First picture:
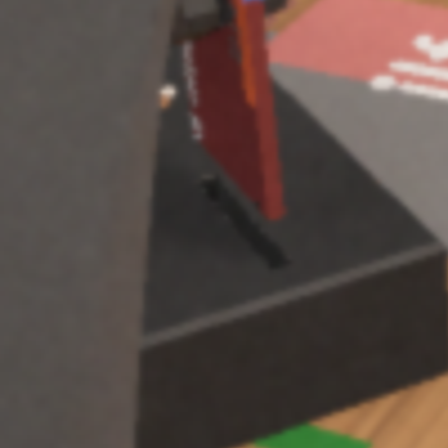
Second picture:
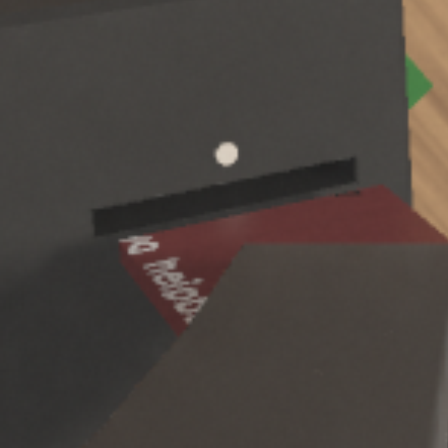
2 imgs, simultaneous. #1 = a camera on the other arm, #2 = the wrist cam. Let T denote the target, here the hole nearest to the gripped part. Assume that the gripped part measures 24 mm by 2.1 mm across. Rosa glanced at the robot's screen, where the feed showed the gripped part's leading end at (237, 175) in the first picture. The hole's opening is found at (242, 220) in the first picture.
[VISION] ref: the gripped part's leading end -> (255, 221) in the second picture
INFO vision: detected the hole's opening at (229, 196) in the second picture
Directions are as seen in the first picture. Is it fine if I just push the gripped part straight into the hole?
Yes. It's lined up and straight, so push it straight in.
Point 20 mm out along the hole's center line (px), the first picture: (227, 79)
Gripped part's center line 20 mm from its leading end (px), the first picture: (221, 31)
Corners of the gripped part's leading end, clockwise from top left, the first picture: (194, 137), (209, 133), (284, 217), (268, 222)
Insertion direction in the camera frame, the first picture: [0.06, 0.88, 0.47]
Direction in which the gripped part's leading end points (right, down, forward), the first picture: [0.07, 0.88, 0.47]
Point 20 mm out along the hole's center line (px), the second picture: (312, 279)
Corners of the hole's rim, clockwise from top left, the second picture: (92, 211), (355, 157), (356, 182), (95, 237)
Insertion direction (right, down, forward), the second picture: [-0.51, -0.33, 0.79]
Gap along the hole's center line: 7 mm
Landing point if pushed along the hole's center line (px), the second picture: (230, 196)
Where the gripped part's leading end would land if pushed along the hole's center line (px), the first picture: (242, 220)
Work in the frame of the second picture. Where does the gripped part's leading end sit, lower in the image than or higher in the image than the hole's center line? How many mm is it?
0 mm
